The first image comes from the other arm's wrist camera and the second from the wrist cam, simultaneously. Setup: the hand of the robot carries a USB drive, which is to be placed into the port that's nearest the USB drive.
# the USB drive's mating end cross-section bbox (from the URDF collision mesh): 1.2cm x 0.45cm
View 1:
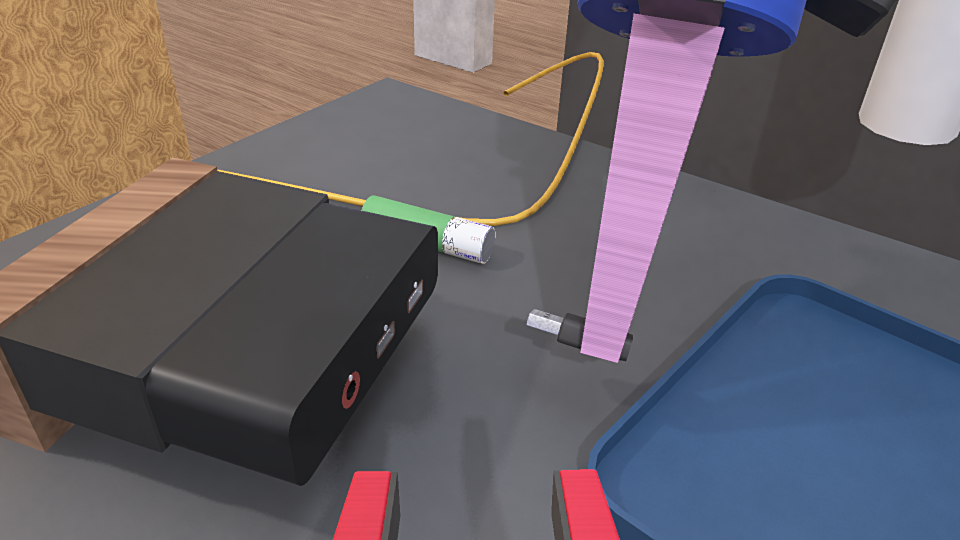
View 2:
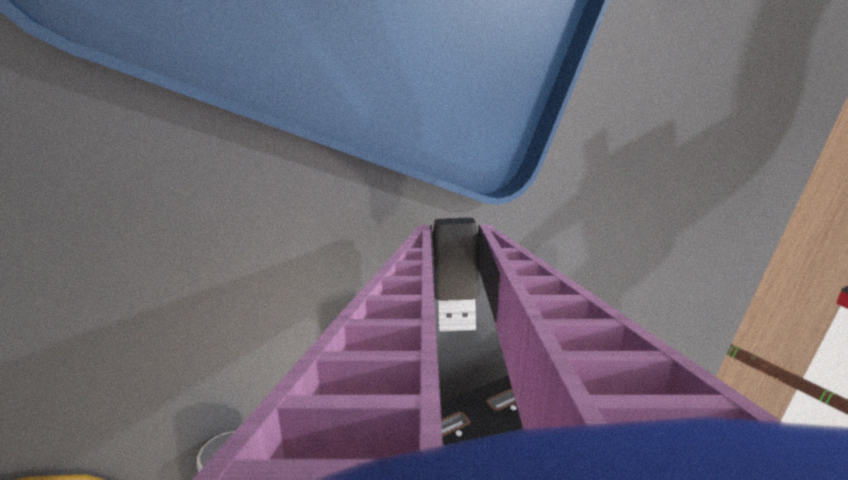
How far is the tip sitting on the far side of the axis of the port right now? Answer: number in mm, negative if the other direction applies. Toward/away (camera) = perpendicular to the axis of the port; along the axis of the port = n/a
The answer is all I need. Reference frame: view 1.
-0.7
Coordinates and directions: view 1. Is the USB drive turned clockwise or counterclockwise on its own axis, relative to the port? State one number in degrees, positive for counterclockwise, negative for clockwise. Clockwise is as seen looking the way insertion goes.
-30
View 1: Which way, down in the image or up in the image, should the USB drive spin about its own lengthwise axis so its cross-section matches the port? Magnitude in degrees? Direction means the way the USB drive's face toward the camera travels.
Down, 30°
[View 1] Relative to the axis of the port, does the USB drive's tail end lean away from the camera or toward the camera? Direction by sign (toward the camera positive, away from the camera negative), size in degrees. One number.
-4
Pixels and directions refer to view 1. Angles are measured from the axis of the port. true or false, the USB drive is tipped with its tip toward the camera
true
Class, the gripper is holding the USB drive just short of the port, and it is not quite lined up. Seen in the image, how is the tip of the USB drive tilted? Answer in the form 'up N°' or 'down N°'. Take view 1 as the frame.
up 4°
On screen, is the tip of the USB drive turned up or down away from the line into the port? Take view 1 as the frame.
up
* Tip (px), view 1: (530, 316)
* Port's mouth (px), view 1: (415, 296)
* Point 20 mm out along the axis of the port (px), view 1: (465, 308)
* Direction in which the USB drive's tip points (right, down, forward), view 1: [-0.94, -0.29, 0.18]
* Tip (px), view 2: (456, 327)
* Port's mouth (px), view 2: (450, 423)
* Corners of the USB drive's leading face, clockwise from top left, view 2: (438, 325), (473, 323), (475, 330), (439, 331)
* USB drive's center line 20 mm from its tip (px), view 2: (455, 271)
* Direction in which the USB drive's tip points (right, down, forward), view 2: [0.04, 0.96, 0.28]
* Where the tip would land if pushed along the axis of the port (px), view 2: (451, 429)
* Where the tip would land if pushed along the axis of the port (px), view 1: (416, 289)
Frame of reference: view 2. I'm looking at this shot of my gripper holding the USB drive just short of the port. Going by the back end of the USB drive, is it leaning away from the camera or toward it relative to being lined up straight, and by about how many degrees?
Away from the camera, 4°
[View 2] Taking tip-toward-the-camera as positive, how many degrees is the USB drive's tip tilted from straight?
4 degrees
